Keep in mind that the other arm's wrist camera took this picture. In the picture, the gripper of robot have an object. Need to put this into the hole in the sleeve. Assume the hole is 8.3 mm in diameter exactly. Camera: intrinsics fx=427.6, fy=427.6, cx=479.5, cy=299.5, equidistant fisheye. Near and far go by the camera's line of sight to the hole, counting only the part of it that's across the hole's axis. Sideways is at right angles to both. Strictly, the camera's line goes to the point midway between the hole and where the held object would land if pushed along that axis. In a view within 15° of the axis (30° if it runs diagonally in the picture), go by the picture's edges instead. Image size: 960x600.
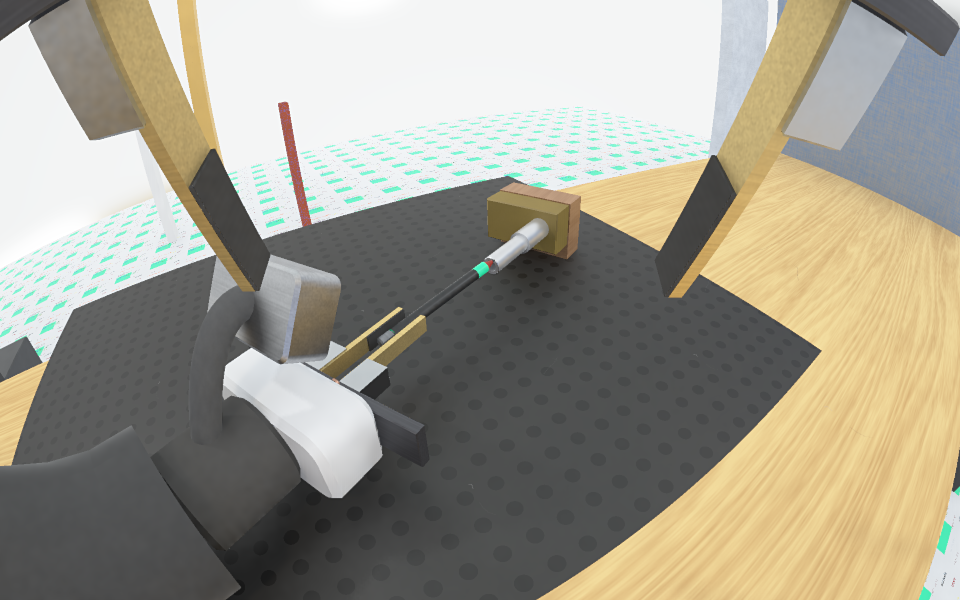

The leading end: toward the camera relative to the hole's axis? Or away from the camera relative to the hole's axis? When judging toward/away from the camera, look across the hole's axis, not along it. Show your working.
Leading end at [494, 259], hole at [490, 266]
Gap along the axis ≈ 1.0 mm
Pushed straight in, it lands at [495, 259]
Its miss has a component of 7.6 px toward the camera
Scale that way ≈ 1.08 px/mm
Offset = 7.6 / 1.08 = 7.0 mm
Answer: toward

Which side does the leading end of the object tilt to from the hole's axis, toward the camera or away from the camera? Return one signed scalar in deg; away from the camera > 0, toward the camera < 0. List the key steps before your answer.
If it were straight, the object would be seen about 43° from end-on
It's seen about 53° from end-on
Its rear end leans 53 - 43 = 10° away from the camera, so its leading end points toward the camera
Answer: -10

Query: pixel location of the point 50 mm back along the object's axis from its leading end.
[441, 299]

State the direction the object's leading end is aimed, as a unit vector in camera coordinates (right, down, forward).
[0.66, -0.52, 0.53]

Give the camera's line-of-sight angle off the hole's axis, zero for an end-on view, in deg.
44°

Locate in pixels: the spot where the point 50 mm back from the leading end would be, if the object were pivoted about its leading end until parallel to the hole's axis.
[448, 295]
